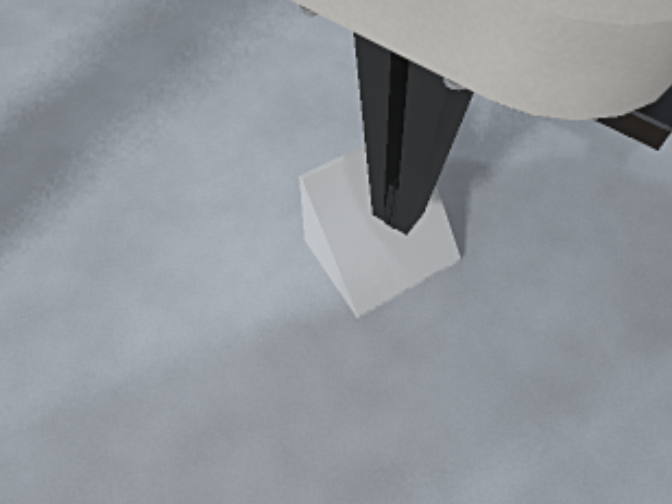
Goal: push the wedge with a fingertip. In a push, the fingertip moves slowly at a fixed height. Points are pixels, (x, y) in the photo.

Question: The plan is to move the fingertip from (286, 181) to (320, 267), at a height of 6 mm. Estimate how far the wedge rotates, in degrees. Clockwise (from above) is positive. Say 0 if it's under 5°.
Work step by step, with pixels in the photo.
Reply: In the photo, it goes mostly down.
The center of mass is at (375, 219). Projected to the push's height, it's at (374, 231).
The push's line passes left of the center of mass.
Pushing down, left of the center of mass, turns it counterclockwise.
Answer: -41
